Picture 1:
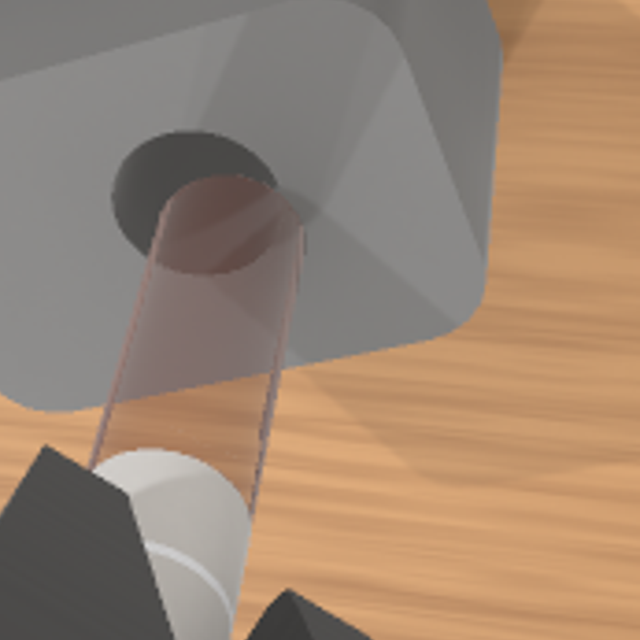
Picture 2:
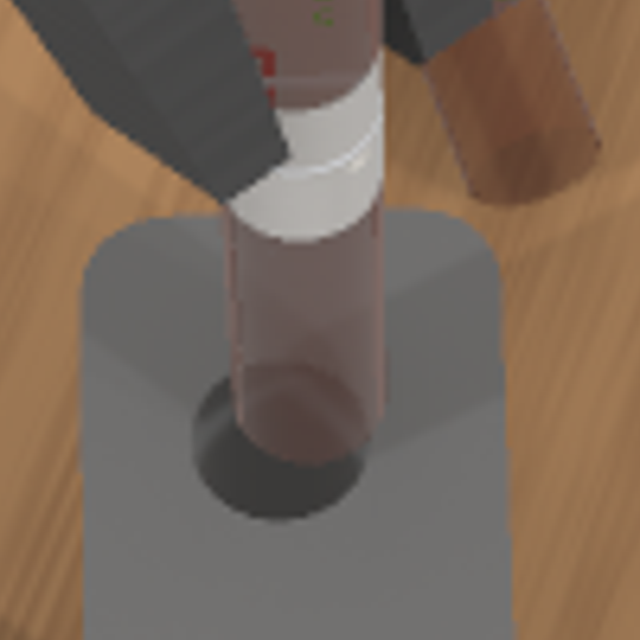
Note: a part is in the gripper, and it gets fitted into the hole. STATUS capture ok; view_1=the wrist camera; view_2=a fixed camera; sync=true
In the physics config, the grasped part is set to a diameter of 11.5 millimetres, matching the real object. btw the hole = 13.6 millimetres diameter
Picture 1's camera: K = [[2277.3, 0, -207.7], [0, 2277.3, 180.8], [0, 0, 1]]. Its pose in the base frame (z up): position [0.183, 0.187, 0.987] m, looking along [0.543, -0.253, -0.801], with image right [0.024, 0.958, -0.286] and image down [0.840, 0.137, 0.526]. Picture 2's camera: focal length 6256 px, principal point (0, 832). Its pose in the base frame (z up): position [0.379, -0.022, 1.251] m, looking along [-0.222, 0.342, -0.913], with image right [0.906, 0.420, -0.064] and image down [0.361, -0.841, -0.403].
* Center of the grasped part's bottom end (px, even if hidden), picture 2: (309, 401)
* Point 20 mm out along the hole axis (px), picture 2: (274, 312)
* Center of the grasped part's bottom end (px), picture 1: (232, 231)
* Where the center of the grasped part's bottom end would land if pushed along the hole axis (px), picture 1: (235, 220)
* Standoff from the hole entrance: 1.5 mm
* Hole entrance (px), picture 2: (280, 439)
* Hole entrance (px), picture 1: (196, 204)
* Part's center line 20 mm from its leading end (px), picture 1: (195, 383)
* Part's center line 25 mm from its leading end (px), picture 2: (303, 237)
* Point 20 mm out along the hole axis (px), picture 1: (156, 352)
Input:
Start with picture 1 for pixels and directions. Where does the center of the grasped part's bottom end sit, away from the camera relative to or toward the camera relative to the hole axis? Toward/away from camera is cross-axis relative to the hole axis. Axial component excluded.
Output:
Away
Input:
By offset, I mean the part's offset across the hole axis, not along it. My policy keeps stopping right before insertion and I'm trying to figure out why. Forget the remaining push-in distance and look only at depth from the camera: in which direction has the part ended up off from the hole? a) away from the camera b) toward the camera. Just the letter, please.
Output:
a
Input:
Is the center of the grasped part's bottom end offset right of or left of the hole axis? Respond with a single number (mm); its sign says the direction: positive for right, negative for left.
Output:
3.2
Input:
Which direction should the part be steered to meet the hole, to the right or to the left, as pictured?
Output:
It should be steered to the left.
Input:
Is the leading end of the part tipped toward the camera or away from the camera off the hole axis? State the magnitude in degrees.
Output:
0°
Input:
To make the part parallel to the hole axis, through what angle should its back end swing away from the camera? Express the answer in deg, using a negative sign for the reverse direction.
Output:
0
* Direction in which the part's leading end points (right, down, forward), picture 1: [0.29, -0.53, 0.80]
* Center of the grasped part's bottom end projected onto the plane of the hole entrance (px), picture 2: (309, 410)
